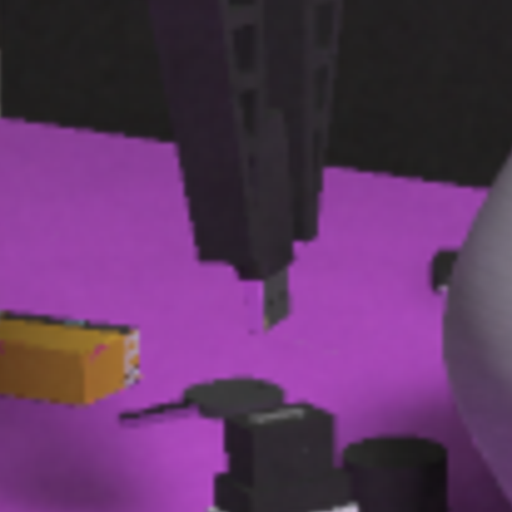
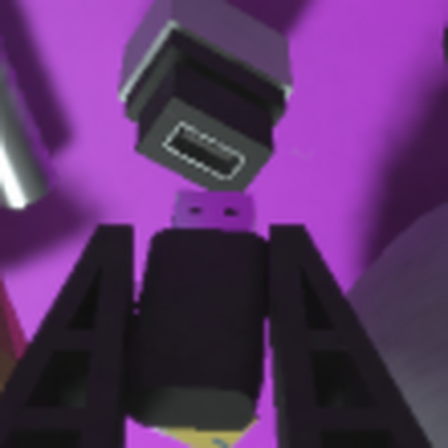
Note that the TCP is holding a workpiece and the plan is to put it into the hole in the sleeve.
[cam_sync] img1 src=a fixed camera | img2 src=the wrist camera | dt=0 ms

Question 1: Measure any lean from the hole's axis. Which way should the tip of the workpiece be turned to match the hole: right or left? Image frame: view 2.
Left
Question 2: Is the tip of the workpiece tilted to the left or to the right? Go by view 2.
The tip is tilted to the right.
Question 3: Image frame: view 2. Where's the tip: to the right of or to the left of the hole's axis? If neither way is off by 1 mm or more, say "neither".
Right
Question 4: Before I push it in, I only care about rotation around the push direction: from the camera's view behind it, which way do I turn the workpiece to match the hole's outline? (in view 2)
Clockwise
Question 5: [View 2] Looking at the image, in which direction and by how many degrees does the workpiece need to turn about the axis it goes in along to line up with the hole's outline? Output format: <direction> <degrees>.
clockwise 32
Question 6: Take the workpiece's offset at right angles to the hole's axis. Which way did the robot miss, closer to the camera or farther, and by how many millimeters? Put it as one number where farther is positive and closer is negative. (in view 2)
-3.0 mm
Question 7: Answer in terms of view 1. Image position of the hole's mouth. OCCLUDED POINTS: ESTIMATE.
x=279, y=415
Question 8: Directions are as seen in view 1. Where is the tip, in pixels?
x=269, y=323
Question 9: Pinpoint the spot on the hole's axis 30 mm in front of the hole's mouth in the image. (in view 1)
x=276, y=279
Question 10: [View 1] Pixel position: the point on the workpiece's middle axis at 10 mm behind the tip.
x=266, y=278
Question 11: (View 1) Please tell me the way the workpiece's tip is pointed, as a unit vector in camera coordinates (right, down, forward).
[0.04, 0.97, 0.26]
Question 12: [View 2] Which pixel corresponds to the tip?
x=216, y=202
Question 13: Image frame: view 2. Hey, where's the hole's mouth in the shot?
x=204, y=152
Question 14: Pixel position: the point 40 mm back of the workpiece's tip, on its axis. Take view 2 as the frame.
x=193, y=380
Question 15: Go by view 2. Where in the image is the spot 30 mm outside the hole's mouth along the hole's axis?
x=203, y=259
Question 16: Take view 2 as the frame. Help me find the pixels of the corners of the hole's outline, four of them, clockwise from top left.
x=180, y=124, x=243, y=158, x=228, y=179, x=165, y=145
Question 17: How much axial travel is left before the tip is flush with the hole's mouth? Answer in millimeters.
19.7 mm
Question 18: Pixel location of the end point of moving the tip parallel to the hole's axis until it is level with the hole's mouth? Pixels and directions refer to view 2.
x=215, y=137
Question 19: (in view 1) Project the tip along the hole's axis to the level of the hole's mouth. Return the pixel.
x=271, y=411
